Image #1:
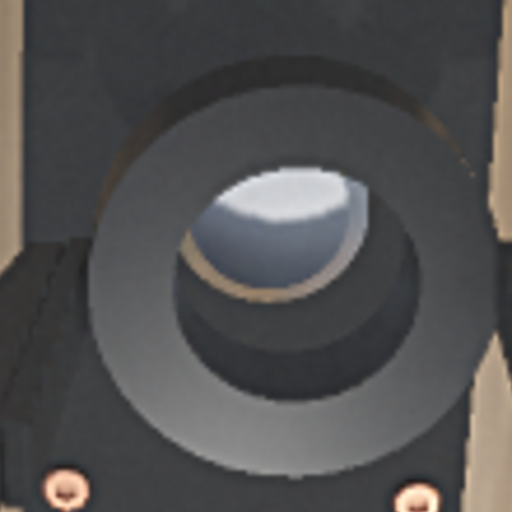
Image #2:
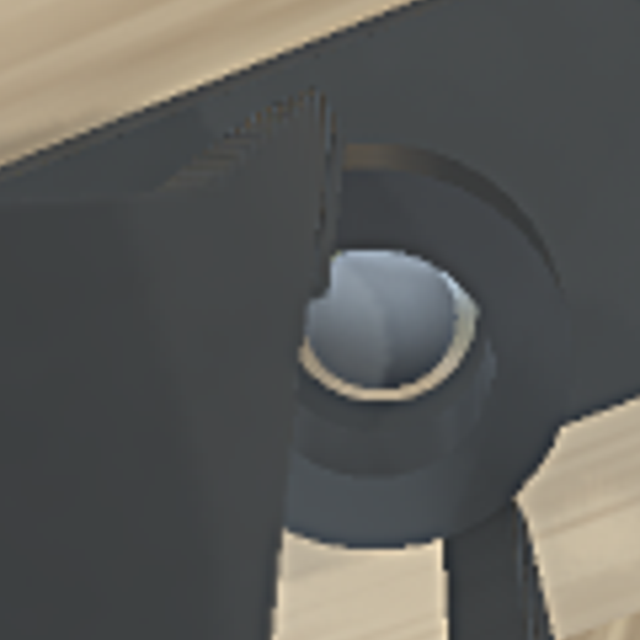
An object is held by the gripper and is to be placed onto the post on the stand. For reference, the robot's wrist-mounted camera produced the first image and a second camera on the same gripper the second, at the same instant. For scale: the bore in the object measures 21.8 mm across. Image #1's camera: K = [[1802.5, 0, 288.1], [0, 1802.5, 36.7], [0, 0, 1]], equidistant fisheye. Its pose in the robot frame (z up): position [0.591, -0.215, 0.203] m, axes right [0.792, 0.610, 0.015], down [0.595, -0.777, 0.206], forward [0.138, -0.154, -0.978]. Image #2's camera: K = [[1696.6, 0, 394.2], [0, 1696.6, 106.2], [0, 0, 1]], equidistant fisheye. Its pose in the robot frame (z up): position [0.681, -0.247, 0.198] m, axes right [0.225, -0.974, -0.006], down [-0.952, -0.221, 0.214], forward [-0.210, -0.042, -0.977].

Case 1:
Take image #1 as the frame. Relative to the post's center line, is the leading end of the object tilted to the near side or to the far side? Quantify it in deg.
0°
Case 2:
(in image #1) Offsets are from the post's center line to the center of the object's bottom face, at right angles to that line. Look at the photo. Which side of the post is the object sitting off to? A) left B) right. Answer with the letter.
B
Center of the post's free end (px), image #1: [268, 213]
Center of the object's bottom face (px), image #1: [288, 244]
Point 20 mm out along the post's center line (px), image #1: [270, 282]
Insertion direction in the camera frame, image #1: [-0.02, -0.21, 0.98]
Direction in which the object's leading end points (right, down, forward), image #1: [-0.07, -0.21, 0.98]
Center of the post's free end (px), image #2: [379, 318]
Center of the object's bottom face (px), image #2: [376, 327]
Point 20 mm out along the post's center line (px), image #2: [376, 392]
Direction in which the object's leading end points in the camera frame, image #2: [0.02, -0.17, 0.99]
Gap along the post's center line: 7.7 mm
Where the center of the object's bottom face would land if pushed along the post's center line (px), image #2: [377, 301]
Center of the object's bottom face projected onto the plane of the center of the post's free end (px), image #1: [287, 219]
